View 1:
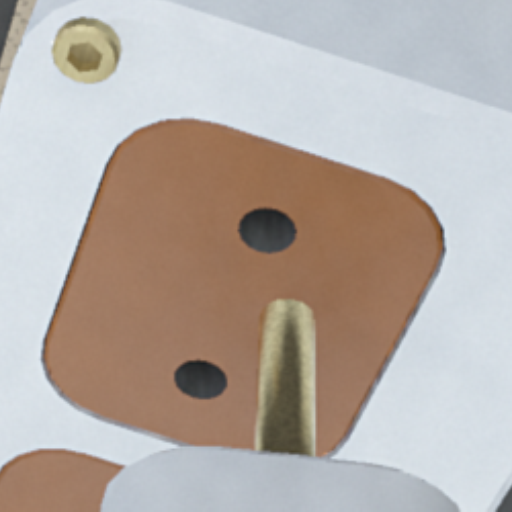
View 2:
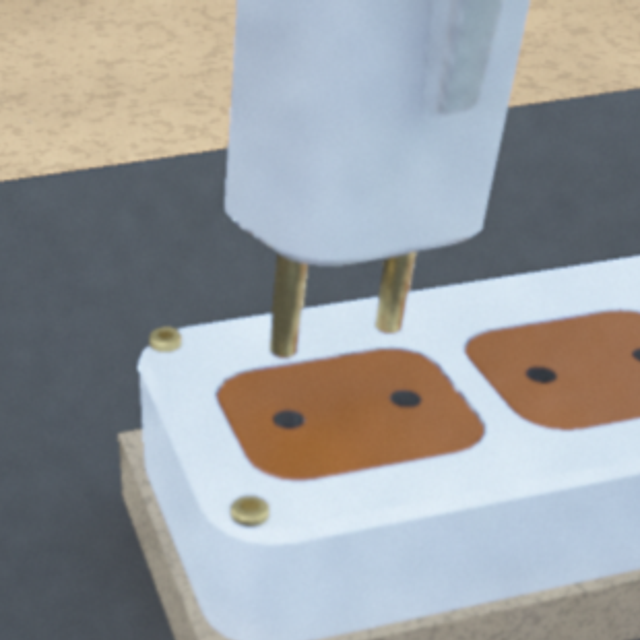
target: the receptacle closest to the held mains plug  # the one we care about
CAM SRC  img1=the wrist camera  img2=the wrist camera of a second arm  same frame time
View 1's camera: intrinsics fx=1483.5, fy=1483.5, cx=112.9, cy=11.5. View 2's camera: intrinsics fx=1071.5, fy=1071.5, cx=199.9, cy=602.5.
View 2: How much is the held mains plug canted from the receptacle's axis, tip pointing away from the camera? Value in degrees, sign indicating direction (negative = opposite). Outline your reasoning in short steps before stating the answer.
If it were straight, the held mains plug would be seen about 59° from end-on
It's seen about 64° from end-on
Its back end leans 64 - 59 = 5° farther from the camera, so its tip points closer to the camera
=> -5
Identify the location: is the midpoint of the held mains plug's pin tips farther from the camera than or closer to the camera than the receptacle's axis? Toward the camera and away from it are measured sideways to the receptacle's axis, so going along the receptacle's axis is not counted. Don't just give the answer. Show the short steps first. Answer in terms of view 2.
View 2: tip at [336, 341], receptacle at [347, 409]
View 1: tip at [276, 391], receptacle at [232, 308]
Let g be the gap along the axis, d the offset away from view 2's camera, and s the offset to the right in view 2
s ≈ -2.7 mm
In view 2 it looks 9.7 mm out along the axis: 0.82 g + 0.57 d + 0.01 s = 9.7
In view 1 it looks 4.4 mm across the axis (right is positive): 0.8 d - 0.6 s = 4.4
Solving: g = 9.4 mm, d = 3.5 mm
=> farther
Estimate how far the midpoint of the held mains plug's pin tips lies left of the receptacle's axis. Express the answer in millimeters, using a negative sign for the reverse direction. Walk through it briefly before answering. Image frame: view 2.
Tip at [336, 341], receptacle at [347, 409]
Gap along the axis ≈ 9.3 mm
Pushed straight in, it lands at [331, 394]
Its miss has a component of 17.6 px left
Scale that way ≈ 6.56 px/mm
Offset = 17.6 / 6.56 = 2.7 mm
=> +2.7
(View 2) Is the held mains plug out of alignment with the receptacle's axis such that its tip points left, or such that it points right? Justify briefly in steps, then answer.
Tip at [336, 341]
30 mm back along its center line: [364, 129]
If it were straight, that would be at [354, 136]
The difference has a component of 9.3 px right
At about 7.77 px/mm, that's 9.3 / 7.77 = 1.2 mm
Its back end leans asin(1.2 / 30) = 2° that way, so its tip points left
=> left
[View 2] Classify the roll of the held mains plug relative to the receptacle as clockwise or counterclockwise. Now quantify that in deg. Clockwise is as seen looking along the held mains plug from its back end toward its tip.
13° counterclockwise
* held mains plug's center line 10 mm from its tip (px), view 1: [273, 493]
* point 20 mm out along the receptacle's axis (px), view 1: [210, 483]
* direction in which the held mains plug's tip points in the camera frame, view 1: [0.11, -0.59, 0.80]
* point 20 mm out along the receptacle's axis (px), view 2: [360, 288]
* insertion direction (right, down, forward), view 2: [0.01, 0.71, 0.71]
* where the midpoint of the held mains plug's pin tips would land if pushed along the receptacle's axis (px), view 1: [282, 315]
